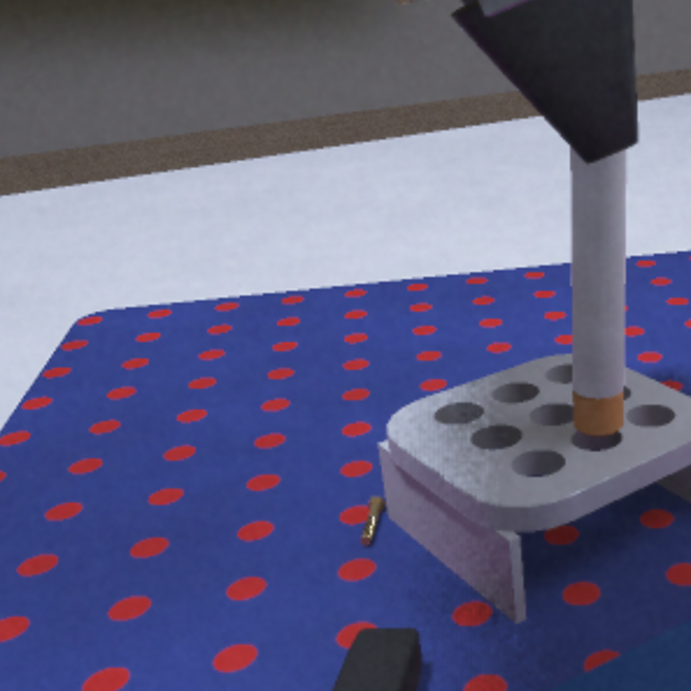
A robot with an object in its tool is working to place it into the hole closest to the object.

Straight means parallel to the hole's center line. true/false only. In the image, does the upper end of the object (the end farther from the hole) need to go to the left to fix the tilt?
true

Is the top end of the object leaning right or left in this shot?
Right.

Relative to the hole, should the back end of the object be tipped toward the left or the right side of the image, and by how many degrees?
Toward the left side, 2 degrees
